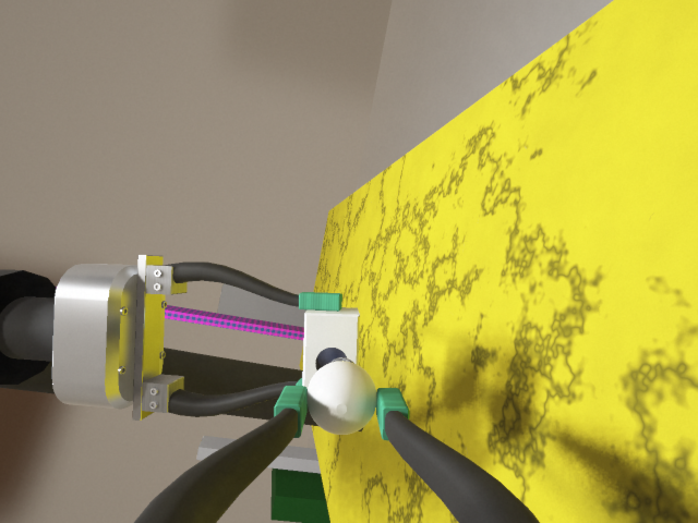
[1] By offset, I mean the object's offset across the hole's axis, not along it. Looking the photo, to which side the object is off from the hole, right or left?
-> Right
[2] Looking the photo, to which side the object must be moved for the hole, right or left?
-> Left
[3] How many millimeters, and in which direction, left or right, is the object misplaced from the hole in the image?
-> 6 mm, right
